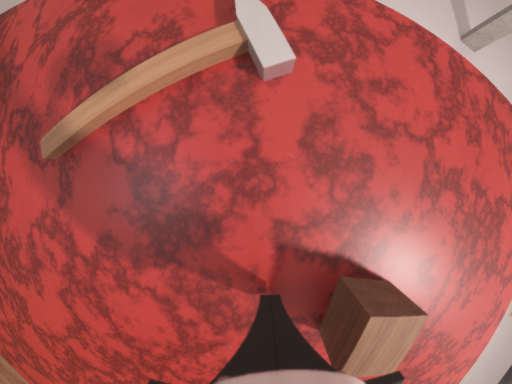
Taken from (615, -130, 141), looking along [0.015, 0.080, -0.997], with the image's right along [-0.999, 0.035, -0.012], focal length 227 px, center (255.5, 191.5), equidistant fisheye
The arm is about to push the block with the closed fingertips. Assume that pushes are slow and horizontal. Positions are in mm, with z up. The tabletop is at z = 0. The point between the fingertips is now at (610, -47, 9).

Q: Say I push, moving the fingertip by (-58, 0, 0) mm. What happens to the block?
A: It slides, and turns clockwise by about 30° (seen from above).
